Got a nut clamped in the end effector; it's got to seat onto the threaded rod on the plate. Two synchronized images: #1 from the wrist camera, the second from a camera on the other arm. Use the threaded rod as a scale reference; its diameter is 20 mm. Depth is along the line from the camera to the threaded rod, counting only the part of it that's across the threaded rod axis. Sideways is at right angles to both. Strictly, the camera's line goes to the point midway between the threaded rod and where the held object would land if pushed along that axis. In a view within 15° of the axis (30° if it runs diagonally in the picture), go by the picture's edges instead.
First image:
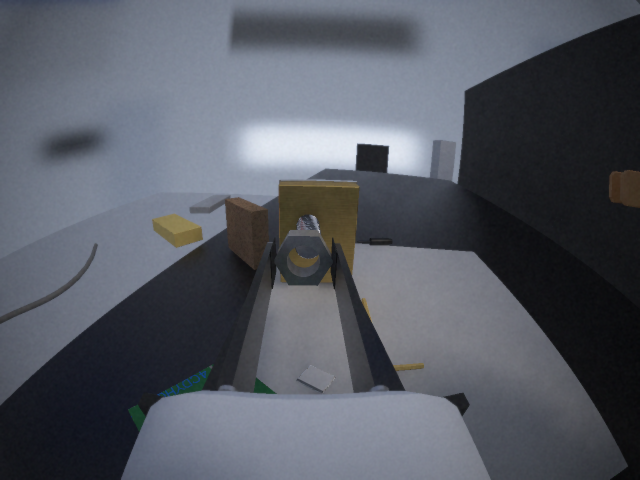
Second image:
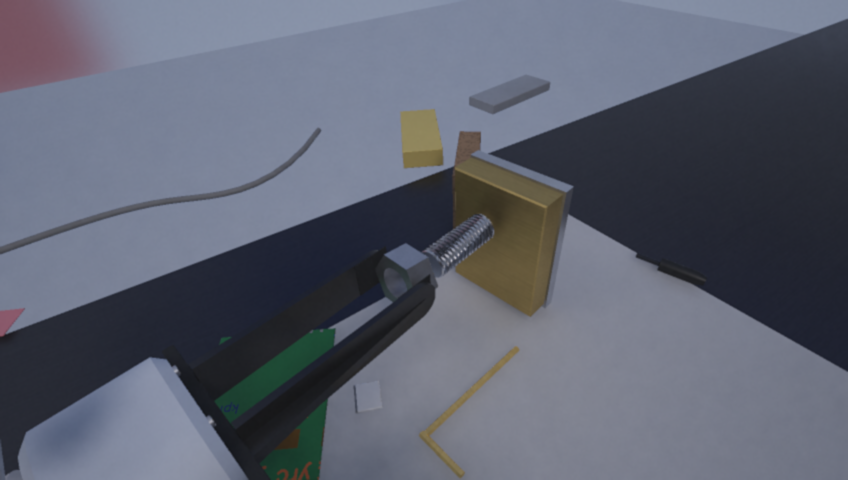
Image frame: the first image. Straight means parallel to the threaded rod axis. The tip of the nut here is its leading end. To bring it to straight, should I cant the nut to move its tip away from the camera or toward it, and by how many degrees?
Tip toward the camera, 6°
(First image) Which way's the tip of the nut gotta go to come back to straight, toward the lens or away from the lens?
Toward
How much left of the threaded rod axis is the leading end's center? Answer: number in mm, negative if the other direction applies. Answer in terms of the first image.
+3
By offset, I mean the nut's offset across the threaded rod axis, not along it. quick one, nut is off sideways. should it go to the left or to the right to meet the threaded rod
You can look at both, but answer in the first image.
to the right
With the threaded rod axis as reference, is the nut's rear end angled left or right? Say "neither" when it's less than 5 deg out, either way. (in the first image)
neither
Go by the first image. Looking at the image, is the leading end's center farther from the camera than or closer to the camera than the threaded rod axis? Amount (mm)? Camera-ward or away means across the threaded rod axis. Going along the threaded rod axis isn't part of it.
Farther, 1 mm
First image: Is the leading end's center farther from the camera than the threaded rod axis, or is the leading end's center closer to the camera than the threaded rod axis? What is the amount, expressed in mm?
Farther, 1 mm
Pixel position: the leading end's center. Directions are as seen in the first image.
(303, 253)
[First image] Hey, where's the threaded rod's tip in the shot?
(308, 246)
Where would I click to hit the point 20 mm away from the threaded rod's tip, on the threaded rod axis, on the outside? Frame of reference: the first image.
(309, 258)
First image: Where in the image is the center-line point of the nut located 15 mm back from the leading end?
(303, 260)
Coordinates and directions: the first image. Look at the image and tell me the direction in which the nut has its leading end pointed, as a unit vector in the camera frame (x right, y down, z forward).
[-0.04, -0.25, 0.97]
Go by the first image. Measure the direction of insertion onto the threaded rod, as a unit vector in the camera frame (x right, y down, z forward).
[-0.05, -0.36, 0.93]
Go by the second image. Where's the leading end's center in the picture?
(416, 271)
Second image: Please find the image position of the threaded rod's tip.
(431, 264)
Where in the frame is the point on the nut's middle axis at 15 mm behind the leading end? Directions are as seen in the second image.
(397, 282)
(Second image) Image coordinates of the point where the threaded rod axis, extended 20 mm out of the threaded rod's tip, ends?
(407, 282)
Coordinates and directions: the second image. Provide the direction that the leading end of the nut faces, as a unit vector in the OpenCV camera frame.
[0.71, -0.39, 0.59]
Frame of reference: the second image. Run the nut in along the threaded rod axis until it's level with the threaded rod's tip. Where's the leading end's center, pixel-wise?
(427, 263)
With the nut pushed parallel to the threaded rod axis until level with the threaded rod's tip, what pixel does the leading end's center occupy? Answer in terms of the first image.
(303, 247)
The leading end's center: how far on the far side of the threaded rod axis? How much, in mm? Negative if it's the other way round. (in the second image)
+3
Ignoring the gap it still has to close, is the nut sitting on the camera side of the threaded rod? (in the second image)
No
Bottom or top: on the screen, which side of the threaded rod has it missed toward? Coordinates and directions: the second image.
top
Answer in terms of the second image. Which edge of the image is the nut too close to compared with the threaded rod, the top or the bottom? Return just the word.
top
